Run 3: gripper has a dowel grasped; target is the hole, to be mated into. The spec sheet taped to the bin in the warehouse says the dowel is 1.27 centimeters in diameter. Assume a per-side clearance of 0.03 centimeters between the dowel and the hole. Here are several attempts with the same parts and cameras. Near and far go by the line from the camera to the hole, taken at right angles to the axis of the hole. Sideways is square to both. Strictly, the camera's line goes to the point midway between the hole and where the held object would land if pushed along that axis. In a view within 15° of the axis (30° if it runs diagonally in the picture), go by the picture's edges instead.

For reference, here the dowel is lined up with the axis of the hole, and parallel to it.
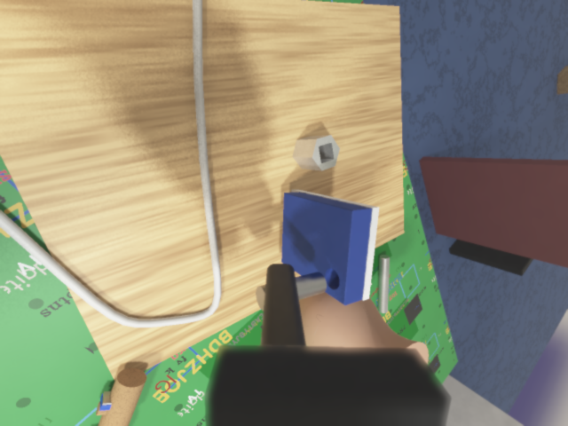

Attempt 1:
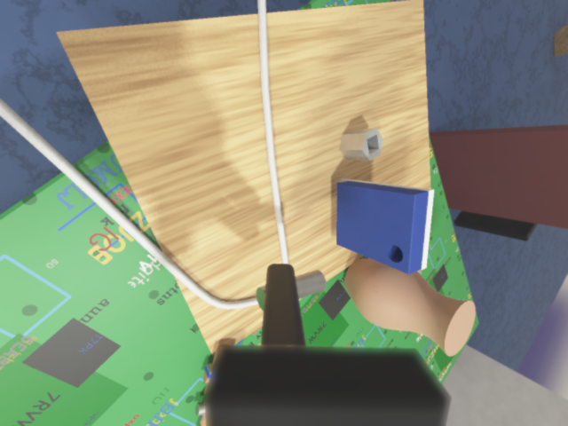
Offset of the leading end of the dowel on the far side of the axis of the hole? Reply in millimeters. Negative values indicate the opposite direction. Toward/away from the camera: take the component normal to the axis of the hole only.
1
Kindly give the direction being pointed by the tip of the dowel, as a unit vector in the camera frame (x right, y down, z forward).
[0.84, -0.12, 0.52]

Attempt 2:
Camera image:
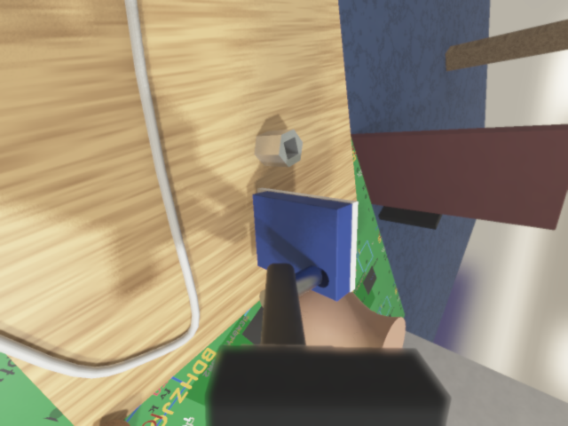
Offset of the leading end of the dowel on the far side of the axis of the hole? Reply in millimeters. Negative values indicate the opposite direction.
1
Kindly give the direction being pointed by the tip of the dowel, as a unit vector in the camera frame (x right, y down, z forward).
[0.70, -0.19, 0.69]

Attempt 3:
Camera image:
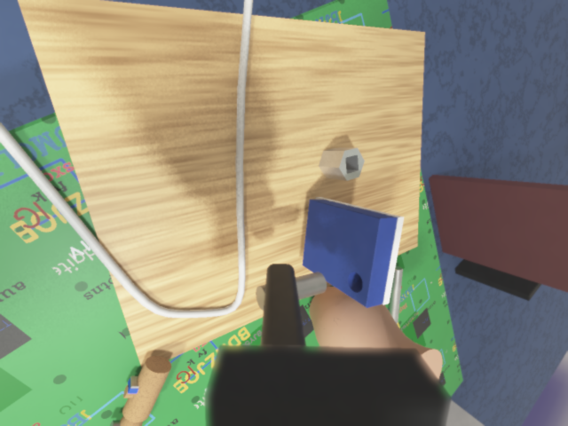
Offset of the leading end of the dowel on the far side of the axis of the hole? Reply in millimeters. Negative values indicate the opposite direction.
-2
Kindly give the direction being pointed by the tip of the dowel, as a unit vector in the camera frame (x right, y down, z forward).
[0.86, -0.08, 0.51]

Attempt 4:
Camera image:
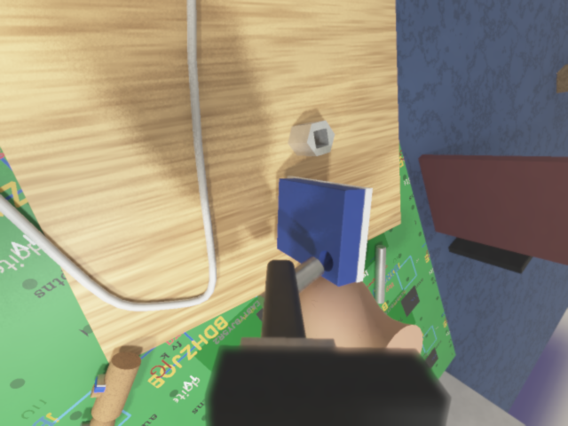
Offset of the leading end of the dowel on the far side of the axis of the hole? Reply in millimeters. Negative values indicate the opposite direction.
-1
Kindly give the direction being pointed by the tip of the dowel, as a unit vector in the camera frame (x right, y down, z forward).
[0.75, -0.44, 0.50]

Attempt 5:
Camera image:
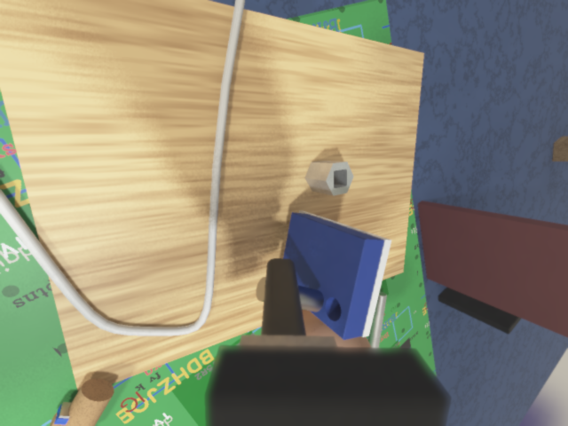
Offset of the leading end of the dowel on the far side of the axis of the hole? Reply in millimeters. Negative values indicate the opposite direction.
8
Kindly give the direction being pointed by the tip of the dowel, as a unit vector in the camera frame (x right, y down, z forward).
[0.78, 0.33, 0.52]

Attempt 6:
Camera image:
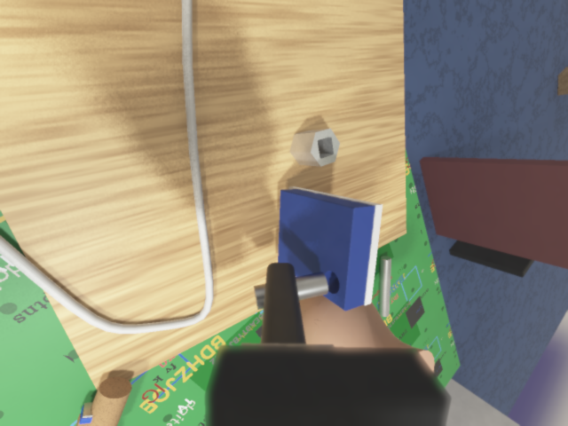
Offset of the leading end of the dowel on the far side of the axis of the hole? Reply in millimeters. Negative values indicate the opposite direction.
1
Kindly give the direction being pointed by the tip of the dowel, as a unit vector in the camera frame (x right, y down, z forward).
[0.97, -0.15, 0.20]

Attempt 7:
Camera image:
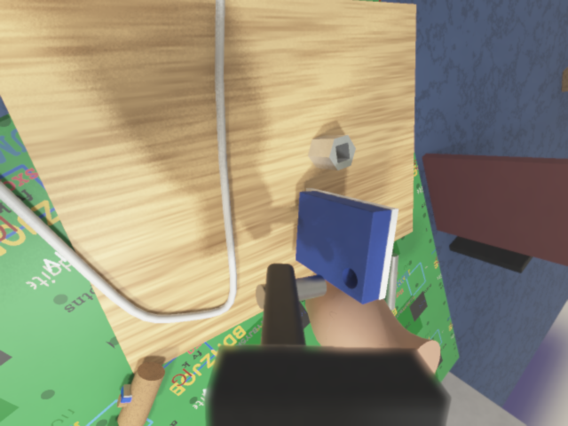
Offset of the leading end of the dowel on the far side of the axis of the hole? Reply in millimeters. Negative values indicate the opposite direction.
3
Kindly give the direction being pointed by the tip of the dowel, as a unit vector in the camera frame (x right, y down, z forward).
[0.87, -0.02, 0.50]
